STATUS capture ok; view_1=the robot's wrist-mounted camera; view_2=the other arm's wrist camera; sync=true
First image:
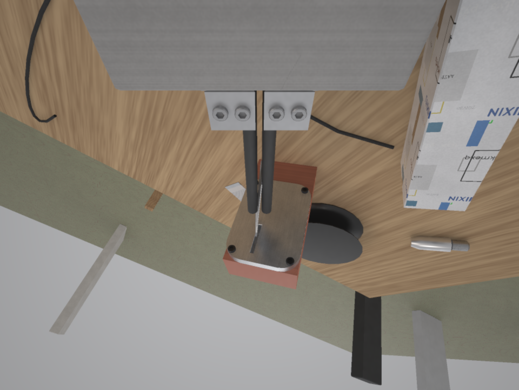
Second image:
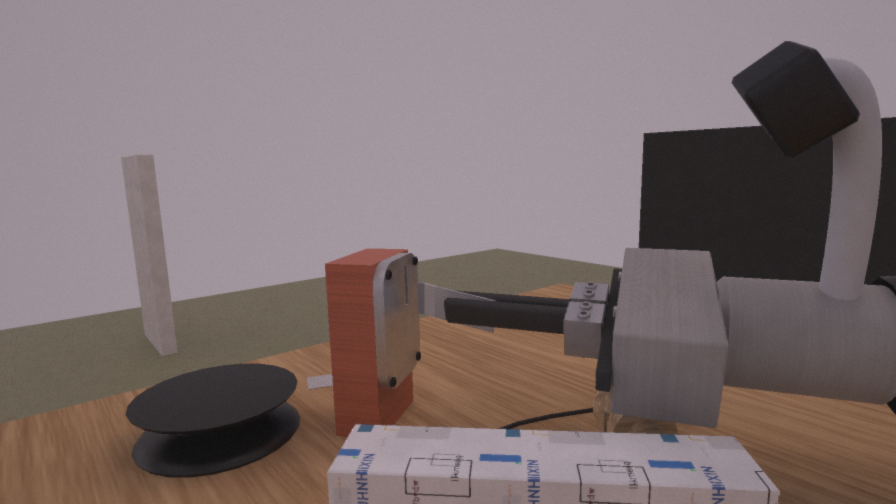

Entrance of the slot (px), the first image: (256, 238)
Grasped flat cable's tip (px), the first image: (256, 224)
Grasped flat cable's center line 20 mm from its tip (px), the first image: (258, 203)
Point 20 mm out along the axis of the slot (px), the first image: (253, 221)
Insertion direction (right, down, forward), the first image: [0.08, 0.60, 0.79]
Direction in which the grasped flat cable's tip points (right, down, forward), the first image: [-0.07, 0.69, 0.72]
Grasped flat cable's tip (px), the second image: (418, 297)
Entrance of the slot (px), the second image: (406, 285)
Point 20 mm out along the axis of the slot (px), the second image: (441, 286)
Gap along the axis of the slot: 6 mm
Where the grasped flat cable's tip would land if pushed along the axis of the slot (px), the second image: (407, 297)
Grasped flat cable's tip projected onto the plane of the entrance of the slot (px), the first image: (256, 228)
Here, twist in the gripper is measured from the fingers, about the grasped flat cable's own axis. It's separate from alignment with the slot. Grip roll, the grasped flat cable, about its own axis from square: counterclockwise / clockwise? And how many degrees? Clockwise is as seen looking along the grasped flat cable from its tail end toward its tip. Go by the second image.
0°
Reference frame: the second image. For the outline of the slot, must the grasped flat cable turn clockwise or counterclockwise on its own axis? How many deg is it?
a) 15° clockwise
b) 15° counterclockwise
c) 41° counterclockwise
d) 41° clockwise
a
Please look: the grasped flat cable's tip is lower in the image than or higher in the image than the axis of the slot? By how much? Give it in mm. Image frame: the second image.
6 mm lower
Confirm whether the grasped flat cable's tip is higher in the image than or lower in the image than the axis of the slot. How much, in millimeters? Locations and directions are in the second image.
6 mm lower
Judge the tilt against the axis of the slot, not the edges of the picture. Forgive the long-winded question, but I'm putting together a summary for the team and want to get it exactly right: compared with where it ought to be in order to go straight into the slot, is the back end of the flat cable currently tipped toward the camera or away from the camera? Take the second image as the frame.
Toward
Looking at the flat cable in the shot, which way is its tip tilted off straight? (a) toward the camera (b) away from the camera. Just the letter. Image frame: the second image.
b
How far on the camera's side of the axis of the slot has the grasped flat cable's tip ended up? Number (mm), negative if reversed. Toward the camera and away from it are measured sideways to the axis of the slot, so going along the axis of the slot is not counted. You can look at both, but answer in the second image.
-3
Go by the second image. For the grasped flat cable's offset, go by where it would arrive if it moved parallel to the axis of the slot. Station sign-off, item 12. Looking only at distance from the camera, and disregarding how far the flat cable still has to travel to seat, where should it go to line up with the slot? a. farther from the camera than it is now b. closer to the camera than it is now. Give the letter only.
b
